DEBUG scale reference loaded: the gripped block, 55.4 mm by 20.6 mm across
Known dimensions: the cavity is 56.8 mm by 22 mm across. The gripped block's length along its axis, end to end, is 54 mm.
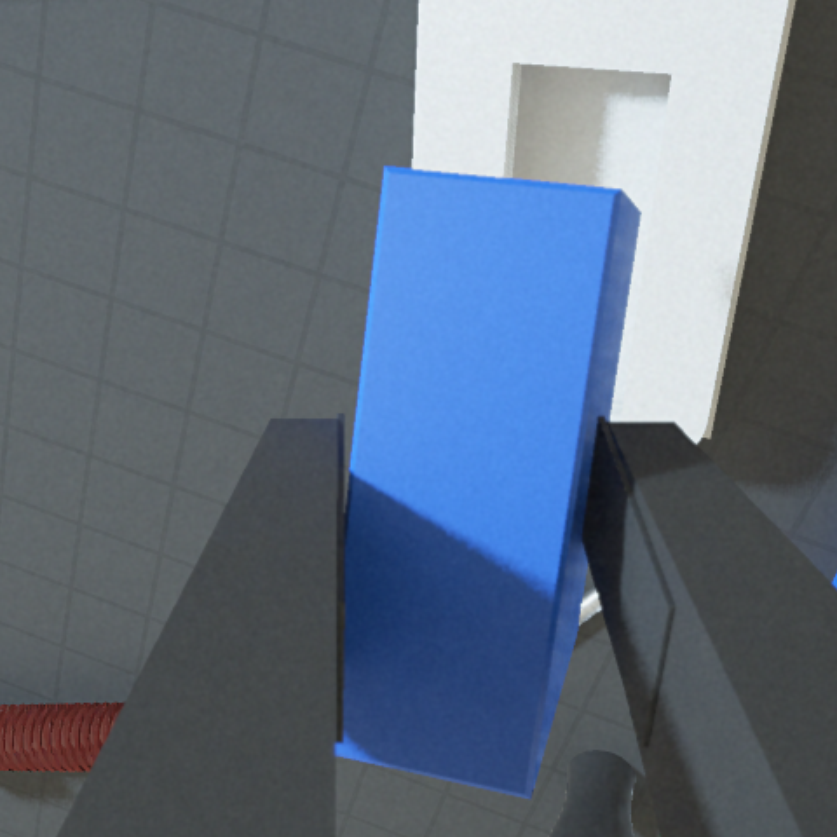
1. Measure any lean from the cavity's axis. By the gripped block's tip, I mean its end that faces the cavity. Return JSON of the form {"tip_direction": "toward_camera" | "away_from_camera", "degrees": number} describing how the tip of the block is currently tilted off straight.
{"tip_direction": "away_from_camera", "degrees": 22}
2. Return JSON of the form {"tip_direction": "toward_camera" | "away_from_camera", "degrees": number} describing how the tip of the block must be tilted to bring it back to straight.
{"tip_direction": "toward_camera", "degrees": 22}
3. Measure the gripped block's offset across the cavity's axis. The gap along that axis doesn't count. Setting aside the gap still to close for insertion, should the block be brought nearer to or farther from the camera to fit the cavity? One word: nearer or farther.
nearer
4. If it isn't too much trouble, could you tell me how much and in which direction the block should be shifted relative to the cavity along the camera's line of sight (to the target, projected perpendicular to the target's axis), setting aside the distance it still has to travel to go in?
7.8 mm toward the camera
